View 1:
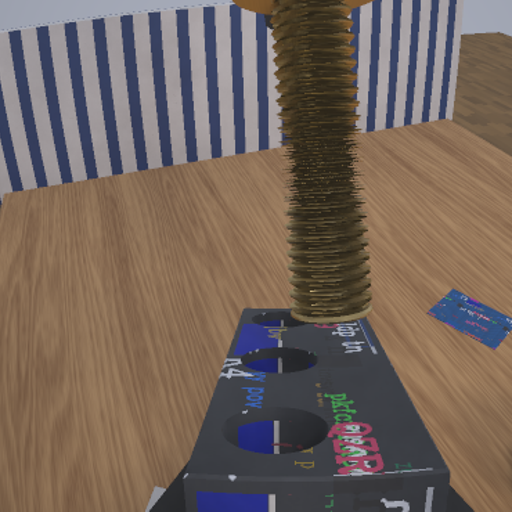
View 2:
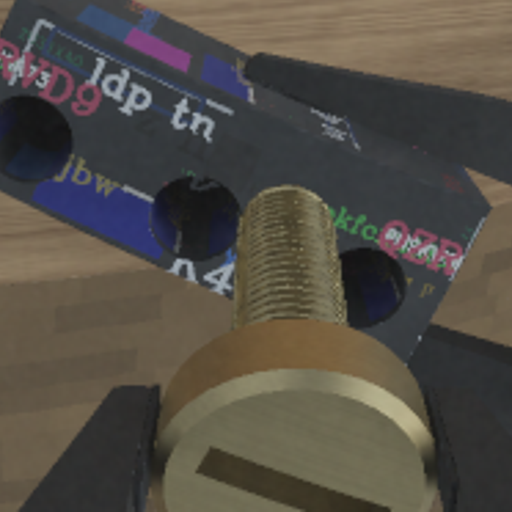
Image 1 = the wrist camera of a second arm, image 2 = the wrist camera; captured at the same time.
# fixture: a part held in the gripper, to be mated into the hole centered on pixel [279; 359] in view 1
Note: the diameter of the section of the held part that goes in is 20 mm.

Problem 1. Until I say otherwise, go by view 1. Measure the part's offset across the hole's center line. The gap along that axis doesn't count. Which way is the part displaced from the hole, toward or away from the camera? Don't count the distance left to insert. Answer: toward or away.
toward
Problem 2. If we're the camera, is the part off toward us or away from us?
toward us
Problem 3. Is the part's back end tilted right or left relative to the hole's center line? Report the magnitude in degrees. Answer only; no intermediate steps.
4° left
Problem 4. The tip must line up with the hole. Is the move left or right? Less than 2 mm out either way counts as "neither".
left
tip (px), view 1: (331, 313)
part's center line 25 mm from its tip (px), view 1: (325, 208)
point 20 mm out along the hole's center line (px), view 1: (279, 288)
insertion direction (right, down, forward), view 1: [0.00, 1.00, -0.07]
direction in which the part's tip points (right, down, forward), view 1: [0.07, 1.00, -0.06]
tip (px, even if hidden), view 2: (286, 226)
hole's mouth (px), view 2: (195, 219)
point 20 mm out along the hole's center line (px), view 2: (191, 250)
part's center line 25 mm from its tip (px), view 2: (287, 277)
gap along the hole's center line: 17 mm
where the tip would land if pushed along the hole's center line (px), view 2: (283, 200)
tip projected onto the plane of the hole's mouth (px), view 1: (330, 380)
